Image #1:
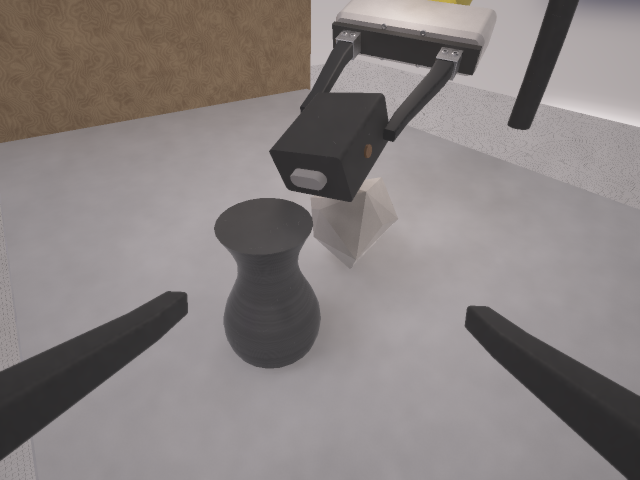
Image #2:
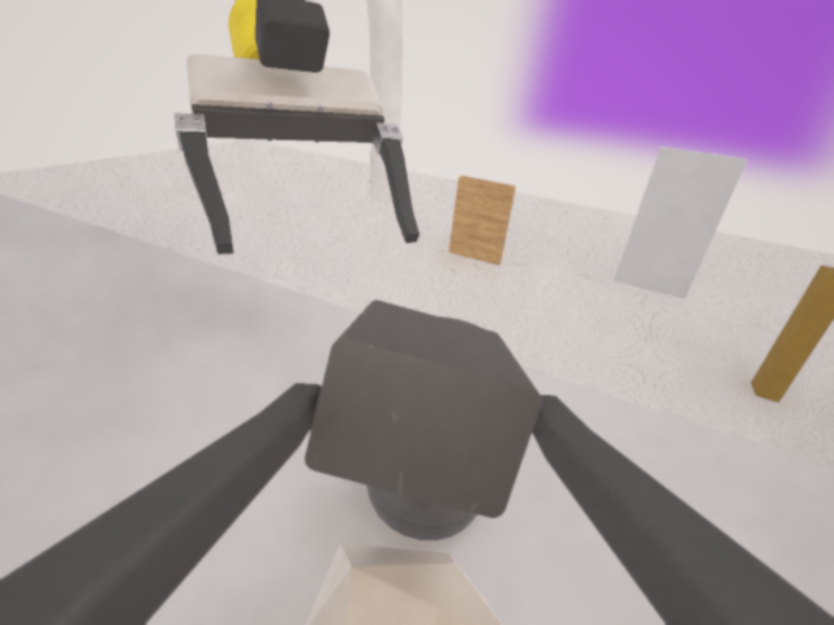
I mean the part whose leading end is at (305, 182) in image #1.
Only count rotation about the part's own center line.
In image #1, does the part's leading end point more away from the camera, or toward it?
toward
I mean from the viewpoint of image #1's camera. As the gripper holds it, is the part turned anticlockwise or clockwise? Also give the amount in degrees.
anticlockwise, 13 deg
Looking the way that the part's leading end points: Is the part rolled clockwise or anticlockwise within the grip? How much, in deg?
clockwise, 13 deg
